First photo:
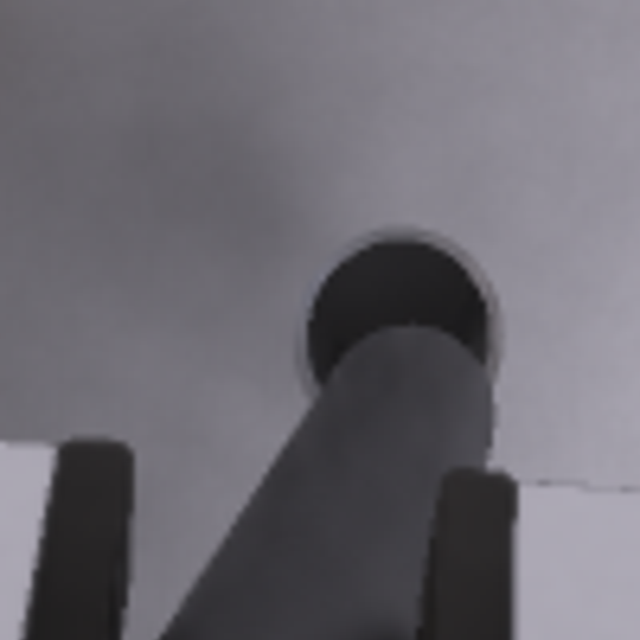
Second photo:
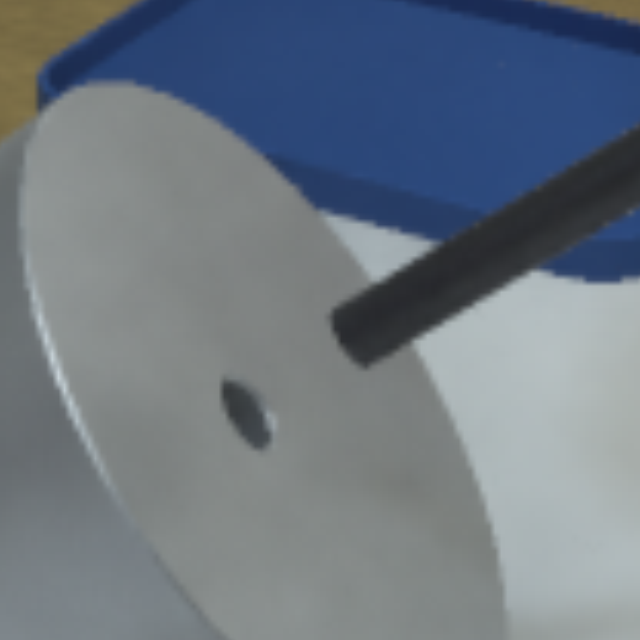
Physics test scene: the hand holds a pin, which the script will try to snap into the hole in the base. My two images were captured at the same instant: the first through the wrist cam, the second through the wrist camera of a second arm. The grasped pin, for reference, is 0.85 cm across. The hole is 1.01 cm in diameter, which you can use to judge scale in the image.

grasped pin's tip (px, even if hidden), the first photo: (408,416)
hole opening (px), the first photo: (398,338)
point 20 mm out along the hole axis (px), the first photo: (406,396)
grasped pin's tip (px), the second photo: (347,340)
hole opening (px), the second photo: (249,412)
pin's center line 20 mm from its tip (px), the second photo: (483,258)
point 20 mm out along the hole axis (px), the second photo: (373,337)
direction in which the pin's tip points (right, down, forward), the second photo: [-0.81, 0.49, 0.33]
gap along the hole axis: 17 mm
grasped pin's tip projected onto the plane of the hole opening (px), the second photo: (243,403)
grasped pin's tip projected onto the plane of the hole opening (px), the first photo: (401,365)

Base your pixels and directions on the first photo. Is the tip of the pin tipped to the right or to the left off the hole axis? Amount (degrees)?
5 degrees right

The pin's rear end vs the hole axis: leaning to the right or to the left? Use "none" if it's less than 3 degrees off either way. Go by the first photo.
left

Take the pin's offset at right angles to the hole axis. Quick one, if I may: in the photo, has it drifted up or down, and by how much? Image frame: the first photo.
Down, 1 mm
